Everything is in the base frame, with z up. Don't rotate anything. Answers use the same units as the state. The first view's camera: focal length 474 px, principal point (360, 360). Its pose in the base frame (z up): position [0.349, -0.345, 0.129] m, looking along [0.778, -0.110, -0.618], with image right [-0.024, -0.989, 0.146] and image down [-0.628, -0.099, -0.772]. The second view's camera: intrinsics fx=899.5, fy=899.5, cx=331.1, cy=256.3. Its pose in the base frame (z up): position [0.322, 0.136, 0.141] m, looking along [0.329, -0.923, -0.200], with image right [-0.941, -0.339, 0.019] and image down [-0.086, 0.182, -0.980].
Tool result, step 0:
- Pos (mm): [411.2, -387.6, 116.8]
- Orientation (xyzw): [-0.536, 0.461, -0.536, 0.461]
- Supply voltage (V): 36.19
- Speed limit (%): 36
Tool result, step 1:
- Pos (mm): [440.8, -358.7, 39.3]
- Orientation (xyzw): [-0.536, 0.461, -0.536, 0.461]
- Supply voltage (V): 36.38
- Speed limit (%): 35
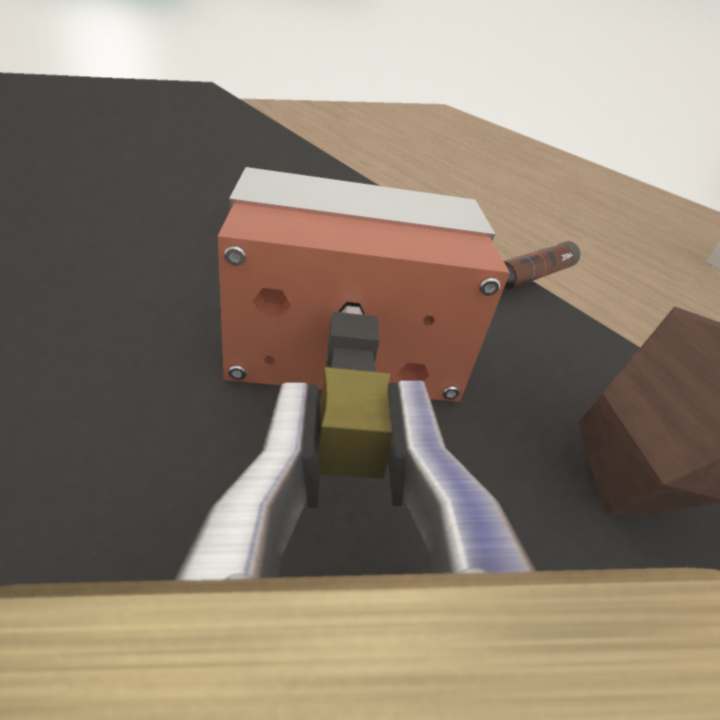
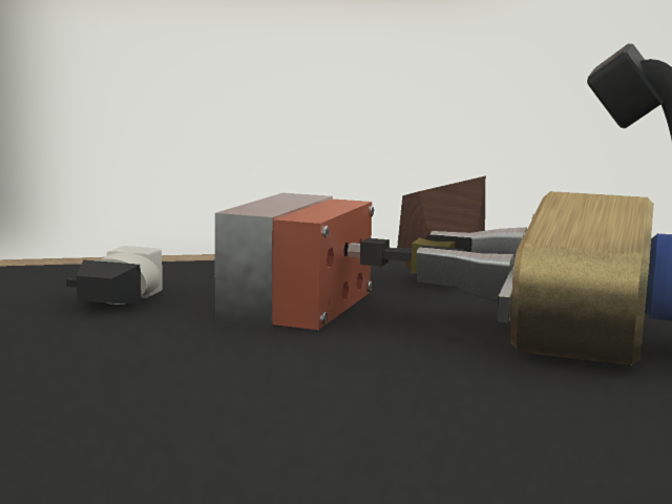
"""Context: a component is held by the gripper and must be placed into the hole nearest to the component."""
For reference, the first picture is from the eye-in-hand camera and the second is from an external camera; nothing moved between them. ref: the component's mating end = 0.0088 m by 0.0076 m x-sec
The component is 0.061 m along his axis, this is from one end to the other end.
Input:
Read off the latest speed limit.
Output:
35%

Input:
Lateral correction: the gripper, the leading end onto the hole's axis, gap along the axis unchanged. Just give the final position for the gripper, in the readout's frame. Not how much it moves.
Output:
[440.8, -358.7, 39.4]

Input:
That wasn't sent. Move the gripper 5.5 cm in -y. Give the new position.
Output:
[440.8, -413.7, 39.3]
